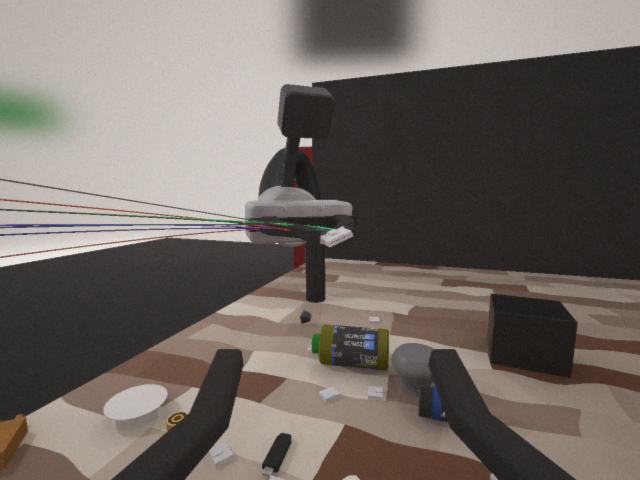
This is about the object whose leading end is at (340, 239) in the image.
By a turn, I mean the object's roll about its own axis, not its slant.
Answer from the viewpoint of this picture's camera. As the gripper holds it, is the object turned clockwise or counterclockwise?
counterclockwise

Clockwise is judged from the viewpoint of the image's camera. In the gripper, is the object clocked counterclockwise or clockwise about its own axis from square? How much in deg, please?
counterclockwise, 22 degrees
